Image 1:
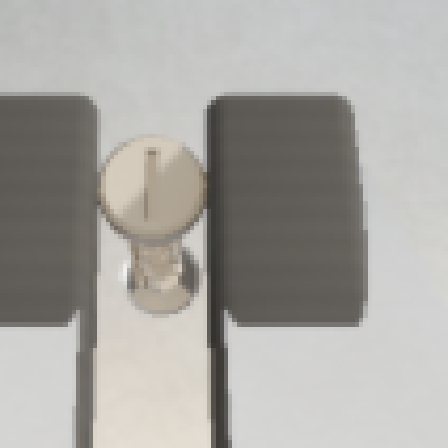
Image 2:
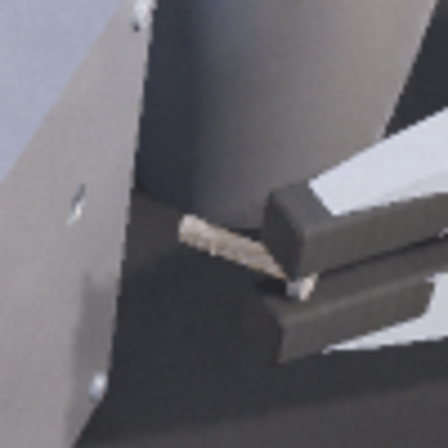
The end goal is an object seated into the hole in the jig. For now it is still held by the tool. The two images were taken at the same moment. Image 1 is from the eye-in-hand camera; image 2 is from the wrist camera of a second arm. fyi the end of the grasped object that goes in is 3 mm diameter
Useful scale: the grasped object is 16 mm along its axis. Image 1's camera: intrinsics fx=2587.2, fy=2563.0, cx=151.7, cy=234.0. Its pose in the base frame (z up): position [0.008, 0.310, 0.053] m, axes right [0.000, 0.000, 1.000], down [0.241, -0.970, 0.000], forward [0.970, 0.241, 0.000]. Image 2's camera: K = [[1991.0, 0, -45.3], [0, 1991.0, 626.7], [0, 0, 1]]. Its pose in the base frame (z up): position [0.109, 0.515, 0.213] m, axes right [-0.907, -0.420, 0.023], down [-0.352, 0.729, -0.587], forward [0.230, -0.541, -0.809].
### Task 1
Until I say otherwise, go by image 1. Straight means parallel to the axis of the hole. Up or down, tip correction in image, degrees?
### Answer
Up 3°
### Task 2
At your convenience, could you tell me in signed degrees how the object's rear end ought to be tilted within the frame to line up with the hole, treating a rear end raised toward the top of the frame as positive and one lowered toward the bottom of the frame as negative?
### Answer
-3°
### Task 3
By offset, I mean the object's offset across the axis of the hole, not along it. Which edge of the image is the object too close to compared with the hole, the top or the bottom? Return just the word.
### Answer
bottom
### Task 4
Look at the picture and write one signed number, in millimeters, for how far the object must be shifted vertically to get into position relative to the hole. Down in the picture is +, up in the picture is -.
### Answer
-2 mm
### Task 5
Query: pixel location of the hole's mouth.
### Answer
[161, 277]
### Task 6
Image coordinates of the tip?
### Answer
[157, 269]
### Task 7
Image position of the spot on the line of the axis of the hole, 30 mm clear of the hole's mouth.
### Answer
[163, 148]
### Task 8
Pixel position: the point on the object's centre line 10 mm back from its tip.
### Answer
[154, 219]
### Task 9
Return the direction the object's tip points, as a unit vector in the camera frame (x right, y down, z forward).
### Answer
[0.02, 0.29, 0.96]
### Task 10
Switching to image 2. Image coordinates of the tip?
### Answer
[182, 227]
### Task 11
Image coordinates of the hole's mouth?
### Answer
[76, 205]
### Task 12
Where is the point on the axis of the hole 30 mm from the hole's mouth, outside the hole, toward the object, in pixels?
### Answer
[319, 285]
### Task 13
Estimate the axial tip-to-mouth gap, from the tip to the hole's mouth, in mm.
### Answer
12
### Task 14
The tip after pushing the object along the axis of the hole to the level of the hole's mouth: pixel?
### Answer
[83, 194]
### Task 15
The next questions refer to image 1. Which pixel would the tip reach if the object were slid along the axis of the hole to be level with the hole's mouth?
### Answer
[157, 313]
